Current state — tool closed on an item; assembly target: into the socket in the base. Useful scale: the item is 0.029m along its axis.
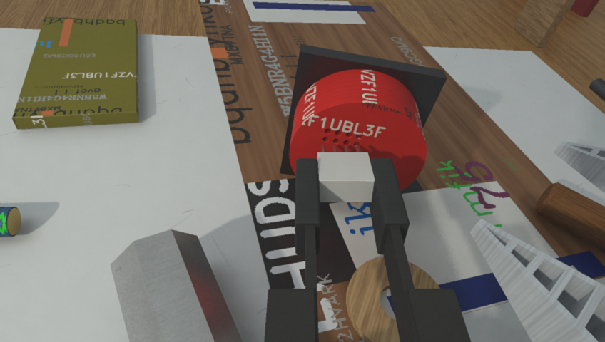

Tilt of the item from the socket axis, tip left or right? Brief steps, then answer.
Tip at (340, 152)
20 mm back along its center line: (344, 178)
If it were straight, that would be at (339, 184)
The difference has a component of 4.1 px right
At about 2.44 px/mm, that's 4.1 / 2.44 = 1.7 mm
Its back end leans asin(1.7 / 20) = 5° that way, so its tip points left
Answer: Left
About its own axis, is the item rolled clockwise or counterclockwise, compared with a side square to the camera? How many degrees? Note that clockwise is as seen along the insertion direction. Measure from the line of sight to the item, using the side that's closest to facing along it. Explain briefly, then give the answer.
Across its tip, its midline runs from (321, 151) to (358, 152)
Square to the camera, that would run from (321, 154) to (358, 149)
So it's rolled about 10° clockwise
Answer: 10° clockwise
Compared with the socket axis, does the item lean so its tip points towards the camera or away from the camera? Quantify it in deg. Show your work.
If it were straight, the item would be seen about 42° from end-on
It's seen about 33° from end-on
Its back end leans 42 - 33 = 9° towards the camera, so its tip points away from the camera
Answer: 9° away
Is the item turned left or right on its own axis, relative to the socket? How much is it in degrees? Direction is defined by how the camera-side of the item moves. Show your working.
Across its tip, its midline runs from (321, 151) to (358, 152)
Matched to the socket, that would run from (321, 149) to (358, 154)
So it's rolled about 9° left
Answer: 9° left
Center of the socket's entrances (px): (342, 138)
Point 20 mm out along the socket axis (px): (342, 167)
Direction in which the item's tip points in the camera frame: [0.00, -0.58, 0.81]
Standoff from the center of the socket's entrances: 11.2 mm
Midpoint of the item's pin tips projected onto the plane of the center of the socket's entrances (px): (340, 136)
